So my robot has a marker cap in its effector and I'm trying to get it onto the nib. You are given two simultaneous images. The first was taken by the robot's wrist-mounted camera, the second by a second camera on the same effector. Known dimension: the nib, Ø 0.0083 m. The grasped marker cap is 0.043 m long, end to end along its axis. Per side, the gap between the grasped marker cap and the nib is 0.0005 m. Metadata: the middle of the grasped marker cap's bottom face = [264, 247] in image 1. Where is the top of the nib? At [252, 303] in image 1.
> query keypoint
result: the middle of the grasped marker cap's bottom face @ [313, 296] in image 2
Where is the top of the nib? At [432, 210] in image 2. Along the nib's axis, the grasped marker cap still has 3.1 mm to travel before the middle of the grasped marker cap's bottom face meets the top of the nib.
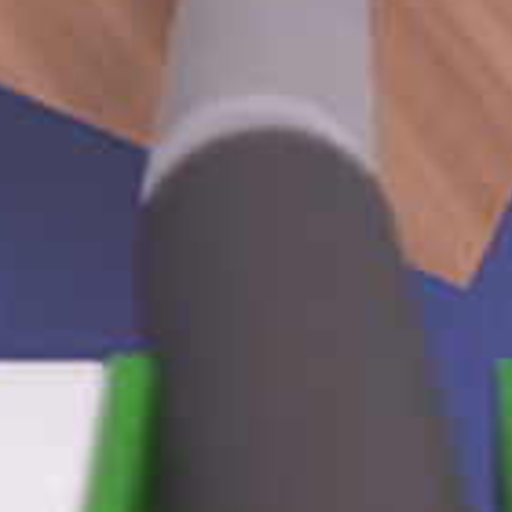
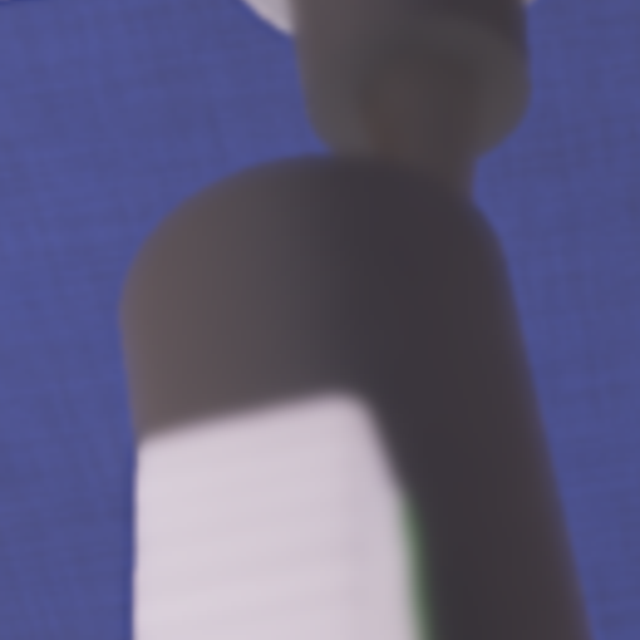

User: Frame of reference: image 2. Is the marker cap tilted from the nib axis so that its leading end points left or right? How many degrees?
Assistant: Left, 3°
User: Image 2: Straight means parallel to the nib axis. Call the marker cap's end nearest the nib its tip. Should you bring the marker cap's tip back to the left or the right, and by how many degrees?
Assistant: The right, 3°
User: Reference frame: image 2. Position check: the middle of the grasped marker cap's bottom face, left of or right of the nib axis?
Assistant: Left
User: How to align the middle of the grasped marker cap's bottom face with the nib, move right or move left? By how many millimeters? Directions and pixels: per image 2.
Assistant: Right, 4 mm
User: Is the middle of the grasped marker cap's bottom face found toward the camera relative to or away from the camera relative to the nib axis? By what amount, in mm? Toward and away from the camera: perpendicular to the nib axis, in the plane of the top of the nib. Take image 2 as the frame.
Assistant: 0 mm
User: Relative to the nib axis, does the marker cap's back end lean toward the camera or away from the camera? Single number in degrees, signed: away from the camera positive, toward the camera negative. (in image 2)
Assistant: -6
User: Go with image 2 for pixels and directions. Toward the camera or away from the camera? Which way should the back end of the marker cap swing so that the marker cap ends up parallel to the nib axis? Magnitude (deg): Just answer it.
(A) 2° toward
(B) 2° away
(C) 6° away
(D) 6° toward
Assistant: C
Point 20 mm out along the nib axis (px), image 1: [238, 488]
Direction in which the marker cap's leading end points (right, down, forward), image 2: [-0.13, -0.71, 0.69]
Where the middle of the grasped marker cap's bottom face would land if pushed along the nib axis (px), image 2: [306, 224]
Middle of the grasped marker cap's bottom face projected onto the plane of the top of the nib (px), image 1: [266, 223]
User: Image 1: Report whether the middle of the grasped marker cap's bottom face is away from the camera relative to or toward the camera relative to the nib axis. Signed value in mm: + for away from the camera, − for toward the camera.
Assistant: -4
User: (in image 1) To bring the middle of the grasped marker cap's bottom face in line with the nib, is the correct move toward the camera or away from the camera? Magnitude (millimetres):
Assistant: Away, 4 mm
